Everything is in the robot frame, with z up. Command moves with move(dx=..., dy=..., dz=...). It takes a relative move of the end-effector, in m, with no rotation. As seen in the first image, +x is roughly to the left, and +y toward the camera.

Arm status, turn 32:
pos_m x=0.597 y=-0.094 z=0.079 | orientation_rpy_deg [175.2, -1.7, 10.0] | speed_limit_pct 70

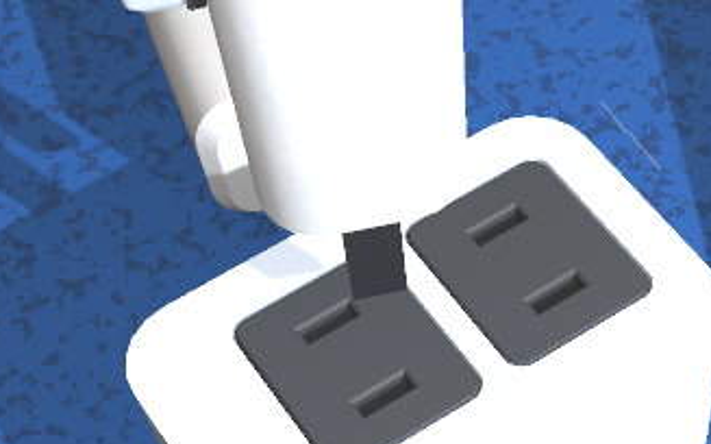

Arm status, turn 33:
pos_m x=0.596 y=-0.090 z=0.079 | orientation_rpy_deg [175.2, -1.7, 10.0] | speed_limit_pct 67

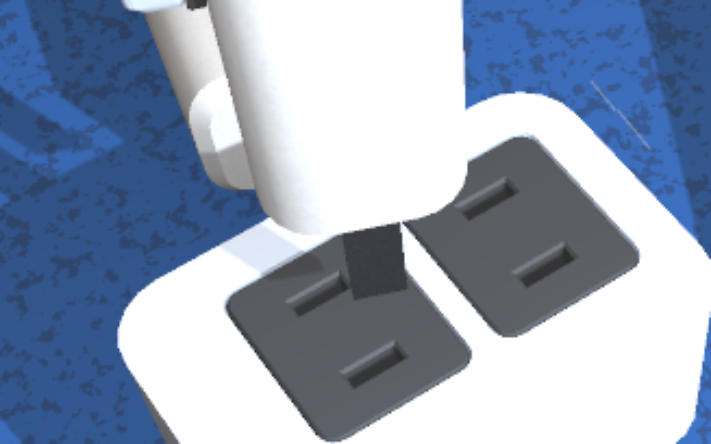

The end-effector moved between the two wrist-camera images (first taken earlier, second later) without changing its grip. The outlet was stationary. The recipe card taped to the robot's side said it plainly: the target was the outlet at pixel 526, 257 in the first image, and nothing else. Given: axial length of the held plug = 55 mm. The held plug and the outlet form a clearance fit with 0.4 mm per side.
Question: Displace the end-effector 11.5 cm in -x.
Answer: move(dx=-0.115, dy=0.000, dz=0.000)
